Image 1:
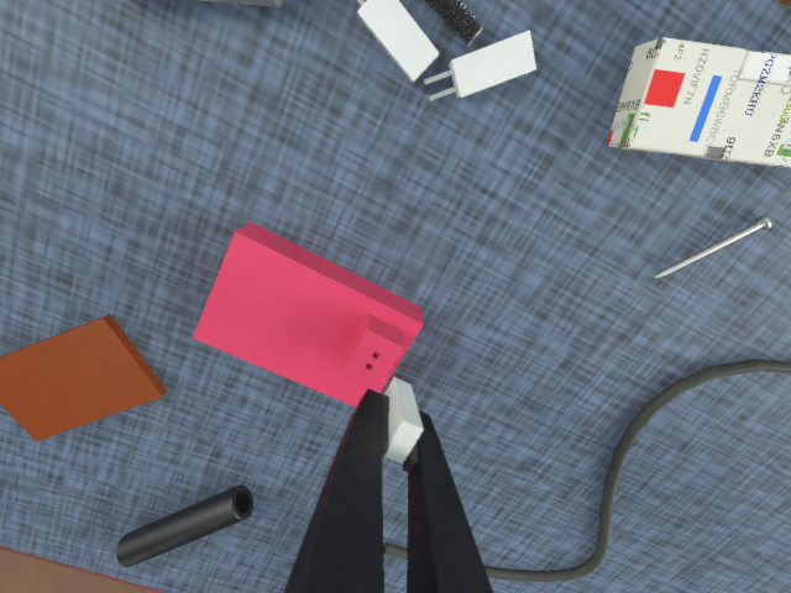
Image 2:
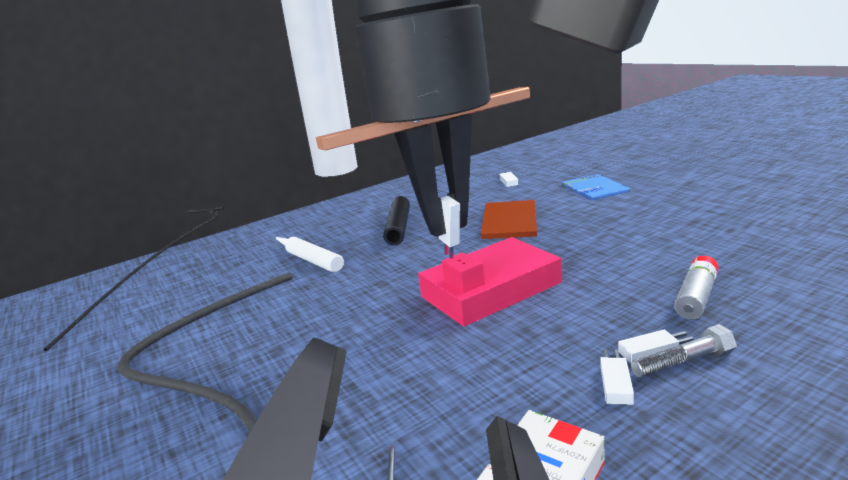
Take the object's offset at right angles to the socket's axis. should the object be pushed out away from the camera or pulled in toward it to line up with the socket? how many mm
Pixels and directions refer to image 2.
pushed out away from the camera, 3.8 mm
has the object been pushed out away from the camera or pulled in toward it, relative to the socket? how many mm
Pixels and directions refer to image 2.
pulled in toward the camera, 3.8 mm
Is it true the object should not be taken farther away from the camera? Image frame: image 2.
No
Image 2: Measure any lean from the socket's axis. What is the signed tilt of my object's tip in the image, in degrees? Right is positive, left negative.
-6.0°
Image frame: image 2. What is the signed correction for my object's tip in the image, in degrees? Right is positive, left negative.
6.0°
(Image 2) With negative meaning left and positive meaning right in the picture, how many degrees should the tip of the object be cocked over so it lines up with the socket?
6.0°
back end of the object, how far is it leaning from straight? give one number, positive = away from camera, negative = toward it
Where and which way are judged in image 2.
-7.8°
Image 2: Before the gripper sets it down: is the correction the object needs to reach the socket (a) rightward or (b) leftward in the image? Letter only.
a
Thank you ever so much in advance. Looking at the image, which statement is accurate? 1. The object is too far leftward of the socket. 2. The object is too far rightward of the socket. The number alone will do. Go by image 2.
1
